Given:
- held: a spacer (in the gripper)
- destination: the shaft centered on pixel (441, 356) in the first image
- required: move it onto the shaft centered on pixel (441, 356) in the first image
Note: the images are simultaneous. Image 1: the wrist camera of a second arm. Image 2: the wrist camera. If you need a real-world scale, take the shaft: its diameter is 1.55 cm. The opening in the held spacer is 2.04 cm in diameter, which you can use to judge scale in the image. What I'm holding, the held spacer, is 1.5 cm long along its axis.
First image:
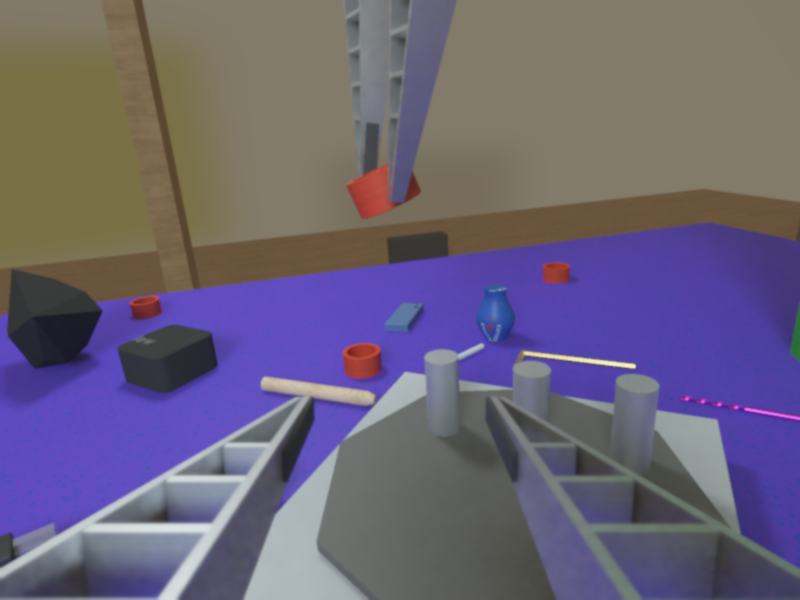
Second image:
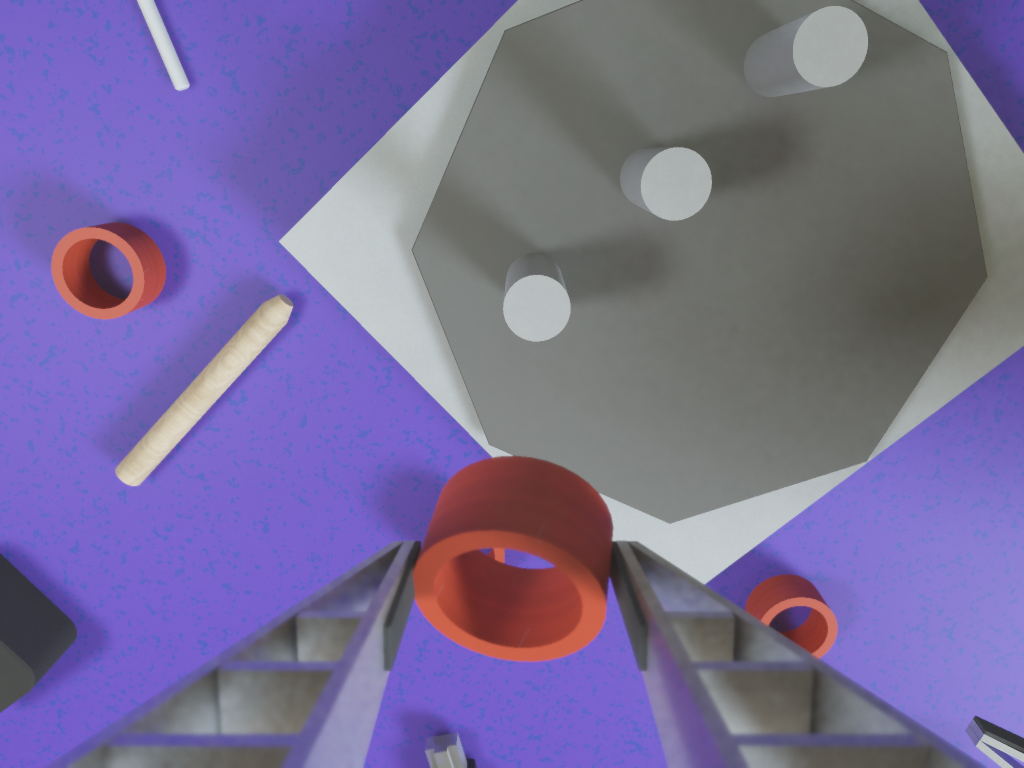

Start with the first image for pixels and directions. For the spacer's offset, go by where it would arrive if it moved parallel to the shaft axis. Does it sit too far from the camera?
No.
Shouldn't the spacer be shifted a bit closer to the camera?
No
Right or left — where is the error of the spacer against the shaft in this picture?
Left
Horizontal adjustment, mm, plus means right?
17.8 mm
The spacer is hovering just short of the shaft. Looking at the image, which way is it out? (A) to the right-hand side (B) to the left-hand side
B
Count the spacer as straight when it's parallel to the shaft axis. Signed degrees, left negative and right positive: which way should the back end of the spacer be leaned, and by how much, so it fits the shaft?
+21°
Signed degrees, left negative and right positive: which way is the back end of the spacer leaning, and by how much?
-21°
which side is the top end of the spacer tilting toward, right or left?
left
